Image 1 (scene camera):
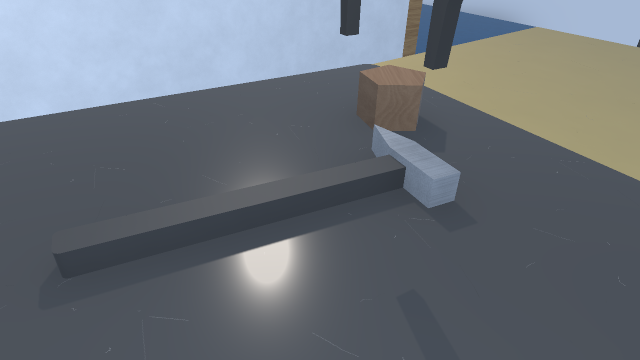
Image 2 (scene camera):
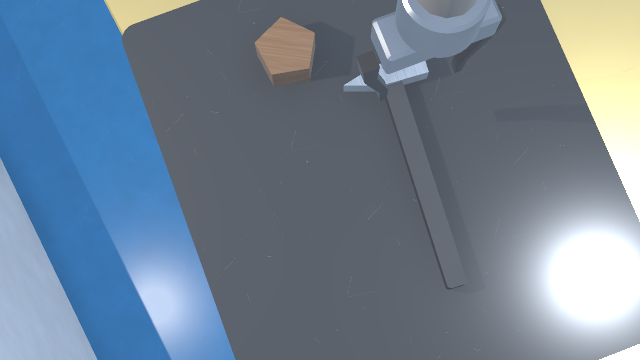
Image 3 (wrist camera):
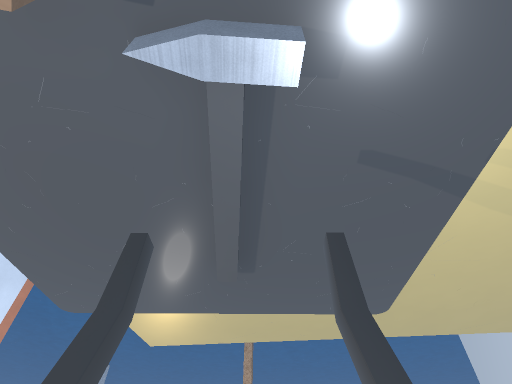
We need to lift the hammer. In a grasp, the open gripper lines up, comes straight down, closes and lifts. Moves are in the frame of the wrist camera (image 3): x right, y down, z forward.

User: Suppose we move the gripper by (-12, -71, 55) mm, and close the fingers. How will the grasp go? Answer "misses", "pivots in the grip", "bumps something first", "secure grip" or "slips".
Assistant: secure grip

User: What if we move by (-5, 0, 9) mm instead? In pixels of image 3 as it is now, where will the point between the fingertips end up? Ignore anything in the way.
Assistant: (227, 236)

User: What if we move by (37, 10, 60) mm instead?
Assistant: (306, 240)
